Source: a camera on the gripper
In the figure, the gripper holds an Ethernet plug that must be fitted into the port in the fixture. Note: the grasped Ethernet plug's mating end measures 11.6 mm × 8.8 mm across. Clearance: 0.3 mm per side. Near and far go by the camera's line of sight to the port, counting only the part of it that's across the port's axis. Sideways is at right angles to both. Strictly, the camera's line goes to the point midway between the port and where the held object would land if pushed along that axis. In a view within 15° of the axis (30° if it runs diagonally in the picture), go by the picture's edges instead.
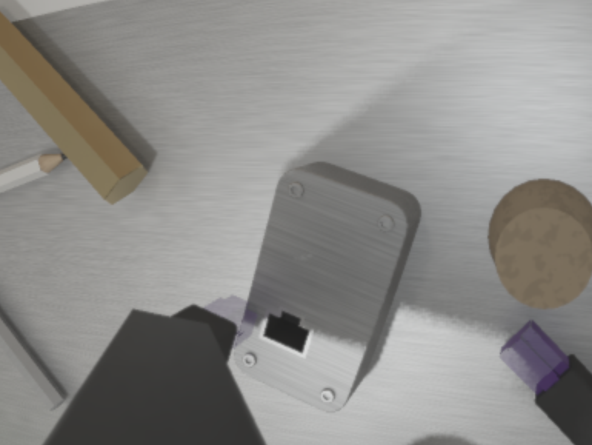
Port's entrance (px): x=286, y=333
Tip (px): x=236, y=315
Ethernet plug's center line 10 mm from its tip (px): x=219, y=327
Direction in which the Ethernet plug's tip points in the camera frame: [0.50, -0.28, 0.82]
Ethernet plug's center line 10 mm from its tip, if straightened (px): x=219, y=327
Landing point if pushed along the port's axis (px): x=241, y=312

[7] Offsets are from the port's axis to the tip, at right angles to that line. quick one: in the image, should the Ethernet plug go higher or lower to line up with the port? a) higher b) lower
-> b

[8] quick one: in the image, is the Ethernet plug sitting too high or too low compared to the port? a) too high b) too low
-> a

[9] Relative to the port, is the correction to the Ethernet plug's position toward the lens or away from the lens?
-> Toward the lens

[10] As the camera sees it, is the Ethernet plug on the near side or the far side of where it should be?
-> the far side
